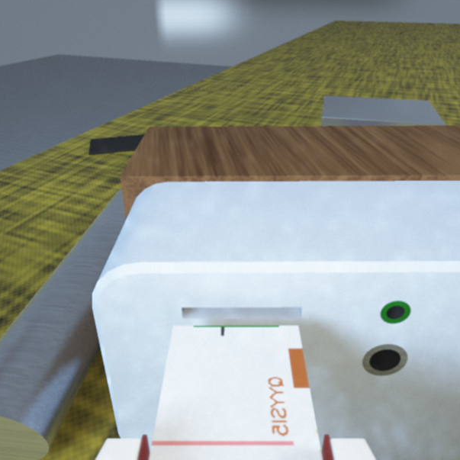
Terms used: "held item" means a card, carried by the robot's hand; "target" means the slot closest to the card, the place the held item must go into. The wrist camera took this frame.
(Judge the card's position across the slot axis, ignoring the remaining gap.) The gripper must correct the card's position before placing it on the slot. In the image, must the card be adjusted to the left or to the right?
To the right

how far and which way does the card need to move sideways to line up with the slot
1 mm right

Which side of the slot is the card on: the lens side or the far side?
the lens side
